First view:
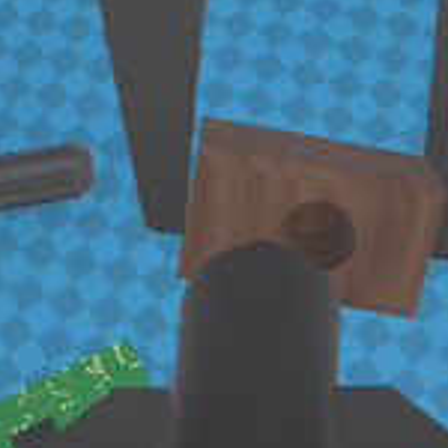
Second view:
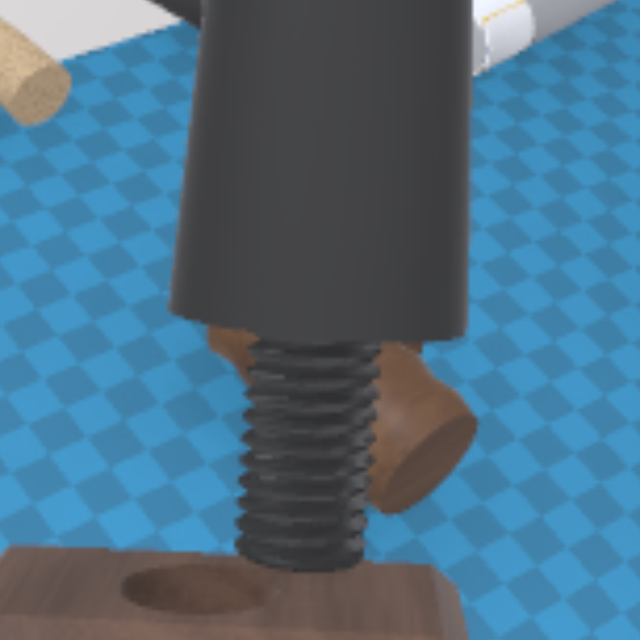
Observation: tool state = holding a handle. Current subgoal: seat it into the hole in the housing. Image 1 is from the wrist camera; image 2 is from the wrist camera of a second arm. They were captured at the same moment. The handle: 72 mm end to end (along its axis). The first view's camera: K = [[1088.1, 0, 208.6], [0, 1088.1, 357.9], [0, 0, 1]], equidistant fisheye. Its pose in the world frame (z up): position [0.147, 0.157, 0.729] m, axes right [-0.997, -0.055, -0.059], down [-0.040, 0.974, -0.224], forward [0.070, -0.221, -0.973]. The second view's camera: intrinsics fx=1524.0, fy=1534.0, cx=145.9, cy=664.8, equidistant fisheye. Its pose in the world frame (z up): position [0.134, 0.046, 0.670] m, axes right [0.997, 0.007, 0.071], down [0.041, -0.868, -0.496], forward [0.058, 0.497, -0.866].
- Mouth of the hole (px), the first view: (317, 237)
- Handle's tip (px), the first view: (263, 270)
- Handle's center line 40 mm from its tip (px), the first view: (254, 401)
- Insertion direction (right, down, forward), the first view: [0.03, -0.44, 0.90]
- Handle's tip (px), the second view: (299, 553)
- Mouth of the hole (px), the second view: (198, 588)
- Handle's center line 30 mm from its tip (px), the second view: (329, 141)
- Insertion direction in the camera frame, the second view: [-0.01, 0.93, 0.36]
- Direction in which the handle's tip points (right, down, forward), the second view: [-0.05, 0.93, 0.36]
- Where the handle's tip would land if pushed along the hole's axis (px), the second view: (298, 567)
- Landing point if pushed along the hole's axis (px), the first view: (263, 268)
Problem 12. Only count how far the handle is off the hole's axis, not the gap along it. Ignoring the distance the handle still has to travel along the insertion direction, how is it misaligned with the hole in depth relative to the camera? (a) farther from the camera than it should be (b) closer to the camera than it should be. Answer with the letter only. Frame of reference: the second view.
a
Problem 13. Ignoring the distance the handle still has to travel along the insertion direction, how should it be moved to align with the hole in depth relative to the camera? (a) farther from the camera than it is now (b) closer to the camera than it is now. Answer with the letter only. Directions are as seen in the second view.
b
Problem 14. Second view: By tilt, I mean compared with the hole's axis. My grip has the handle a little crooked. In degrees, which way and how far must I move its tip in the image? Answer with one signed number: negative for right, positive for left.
-2°
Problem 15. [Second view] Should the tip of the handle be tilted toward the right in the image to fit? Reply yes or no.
yes
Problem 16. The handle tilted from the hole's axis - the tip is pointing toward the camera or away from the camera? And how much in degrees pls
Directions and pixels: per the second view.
0°
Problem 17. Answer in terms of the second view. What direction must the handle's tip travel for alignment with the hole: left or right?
Left
